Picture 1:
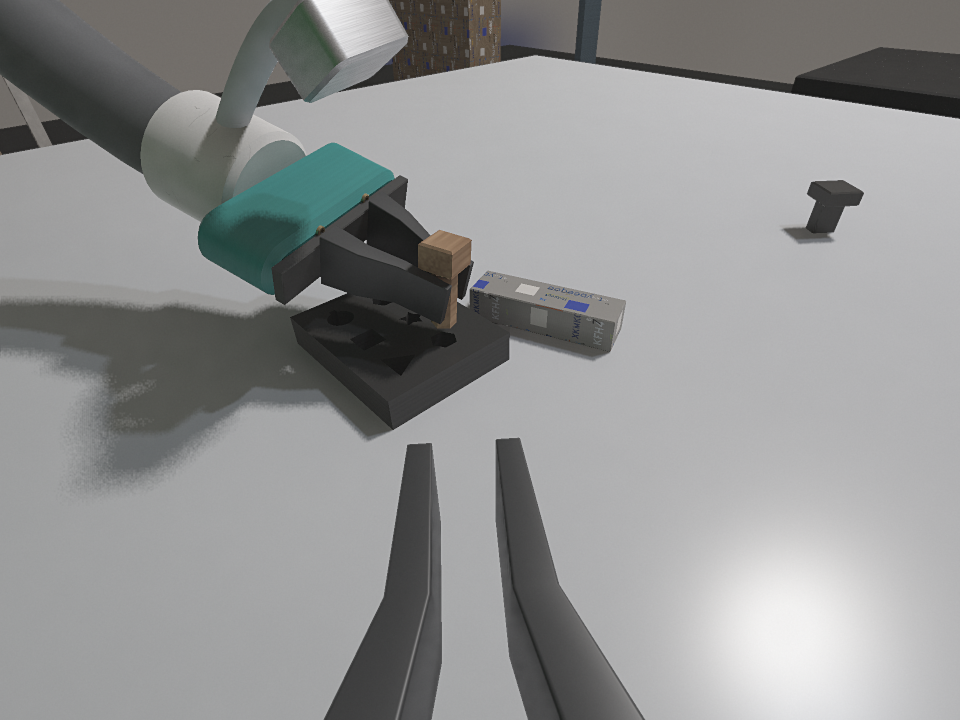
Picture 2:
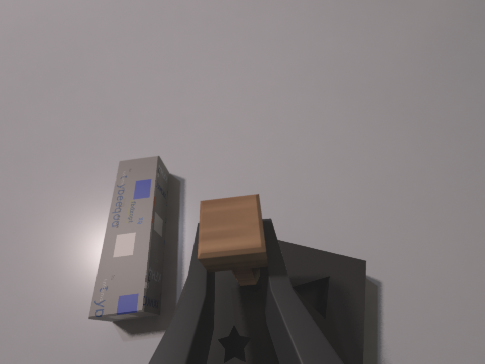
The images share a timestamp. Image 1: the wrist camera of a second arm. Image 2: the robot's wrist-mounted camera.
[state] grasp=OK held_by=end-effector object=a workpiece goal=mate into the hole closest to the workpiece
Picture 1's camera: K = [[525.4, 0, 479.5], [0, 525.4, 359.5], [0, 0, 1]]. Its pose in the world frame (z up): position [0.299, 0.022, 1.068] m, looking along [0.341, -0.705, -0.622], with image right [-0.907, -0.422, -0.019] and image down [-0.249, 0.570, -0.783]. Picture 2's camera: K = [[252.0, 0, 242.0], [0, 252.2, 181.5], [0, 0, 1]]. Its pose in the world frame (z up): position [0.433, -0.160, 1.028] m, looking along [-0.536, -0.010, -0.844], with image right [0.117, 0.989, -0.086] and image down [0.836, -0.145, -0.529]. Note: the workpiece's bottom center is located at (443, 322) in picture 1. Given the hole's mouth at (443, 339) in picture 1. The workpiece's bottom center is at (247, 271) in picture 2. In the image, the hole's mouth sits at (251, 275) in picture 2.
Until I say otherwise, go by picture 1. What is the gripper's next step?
Swing the workpiece's upper end 4.3 deg left, pivoting on its bottom. Turn it 19.7 deg clockwise, as seen from its upper end. Move the workpiece 0.0007 m left and 0.0012 m closer to the camera. Then push it straight in.
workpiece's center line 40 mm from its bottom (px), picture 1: (445, 248)
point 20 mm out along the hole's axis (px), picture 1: (441, 305)
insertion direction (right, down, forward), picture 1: [0.02, 0.78, 0.62]
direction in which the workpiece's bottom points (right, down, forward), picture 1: [-0.06, 0.78, 0.62]
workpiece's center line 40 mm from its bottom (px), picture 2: (232, 229)
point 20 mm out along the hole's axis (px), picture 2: (248, 264)
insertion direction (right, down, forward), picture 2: [0.09, 0.53, 0.84]
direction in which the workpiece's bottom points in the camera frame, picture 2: [0.12, 0.58, 0.80]
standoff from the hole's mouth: 0.0097 m
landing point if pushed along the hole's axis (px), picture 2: (248, 276)
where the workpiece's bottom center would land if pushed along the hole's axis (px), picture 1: (444, 338)
